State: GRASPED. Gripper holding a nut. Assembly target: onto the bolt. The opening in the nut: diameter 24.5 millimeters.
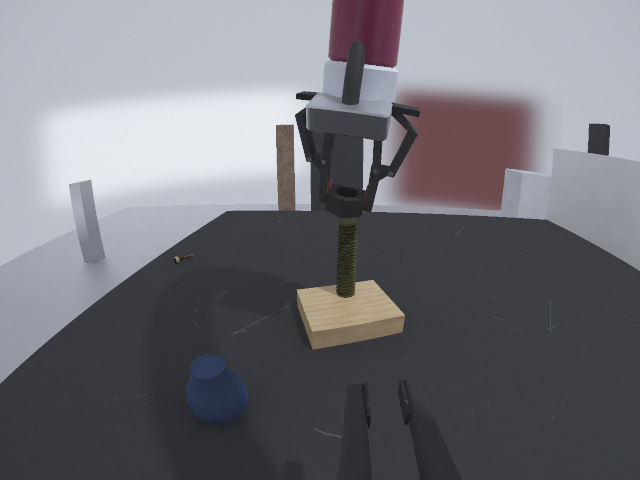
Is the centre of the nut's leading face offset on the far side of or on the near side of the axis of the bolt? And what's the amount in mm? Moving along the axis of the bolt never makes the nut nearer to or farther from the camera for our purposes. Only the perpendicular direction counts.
Can't tell exactly from this view: somewhere between 24 mm to the near side and 5 mm to the near side. I'd look again from closer, or from another side.

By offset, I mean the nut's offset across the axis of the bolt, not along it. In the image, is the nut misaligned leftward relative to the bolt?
Yes

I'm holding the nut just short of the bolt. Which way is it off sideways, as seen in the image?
Left.

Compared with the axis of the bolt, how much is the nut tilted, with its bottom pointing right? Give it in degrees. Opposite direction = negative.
-6

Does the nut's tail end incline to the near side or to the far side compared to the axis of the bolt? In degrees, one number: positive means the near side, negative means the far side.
17

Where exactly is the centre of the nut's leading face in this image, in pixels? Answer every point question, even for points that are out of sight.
(345, 208)

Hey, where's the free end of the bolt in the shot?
(347, 221)

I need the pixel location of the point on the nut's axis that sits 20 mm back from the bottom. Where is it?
(347, 192)

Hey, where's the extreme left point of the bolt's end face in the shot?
(338, 221)

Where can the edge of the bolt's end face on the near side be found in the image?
(347, 224)

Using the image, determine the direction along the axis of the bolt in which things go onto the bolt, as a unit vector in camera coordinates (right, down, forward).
[0.01, 0.95, 0.33]

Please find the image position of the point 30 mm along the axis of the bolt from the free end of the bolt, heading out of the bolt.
(348, 195)

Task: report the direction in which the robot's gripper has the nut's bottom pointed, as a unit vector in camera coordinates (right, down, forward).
[-0.07, 0.81, 0.59]

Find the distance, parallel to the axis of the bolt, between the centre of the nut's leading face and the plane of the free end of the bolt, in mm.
17 mm

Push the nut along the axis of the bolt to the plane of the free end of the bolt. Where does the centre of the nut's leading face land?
(344, 223)
